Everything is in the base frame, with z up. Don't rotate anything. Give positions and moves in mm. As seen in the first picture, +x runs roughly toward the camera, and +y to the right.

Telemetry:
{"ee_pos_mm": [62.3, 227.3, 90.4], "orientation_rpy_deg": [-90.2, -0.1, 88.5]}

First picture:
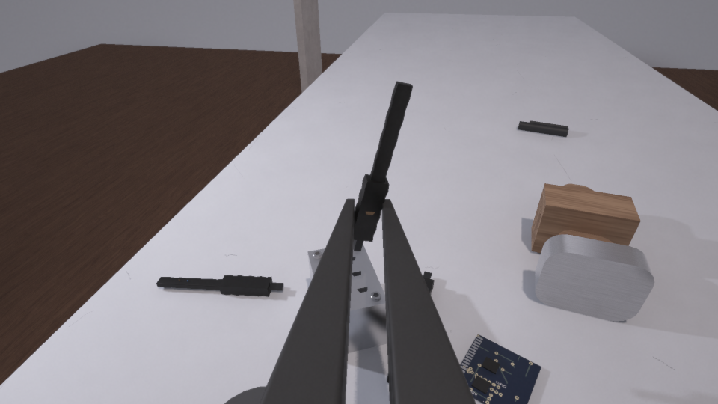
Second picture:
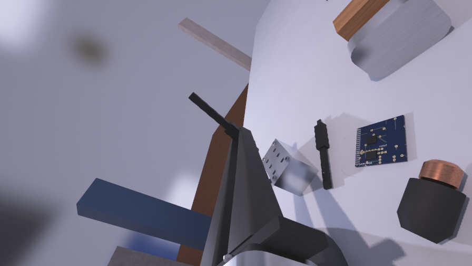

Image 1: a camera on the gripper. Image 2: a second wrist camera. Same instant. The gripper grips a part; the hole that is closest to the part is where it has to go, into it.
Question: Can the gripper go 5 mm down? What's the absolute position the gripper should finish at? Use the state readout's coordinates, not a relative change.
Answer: [62.3, 227.3, 85.4]
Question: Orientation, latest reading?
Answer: [-90.2, -0.1, 88.5]
